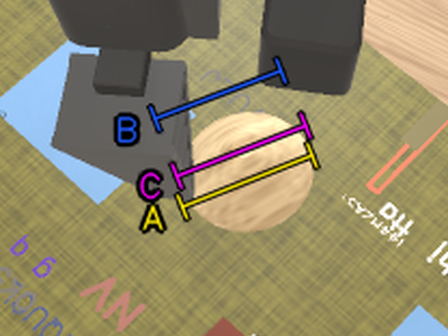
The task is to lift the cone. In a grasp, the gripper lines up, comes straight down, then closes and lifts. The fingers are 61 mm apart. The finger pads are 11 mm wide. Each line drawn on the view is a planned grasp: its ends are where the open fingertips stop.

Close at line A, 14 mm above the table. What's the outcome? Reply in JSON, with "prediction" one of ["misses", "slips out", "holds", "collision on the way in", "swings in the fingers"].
{"prediction": "slips out"}
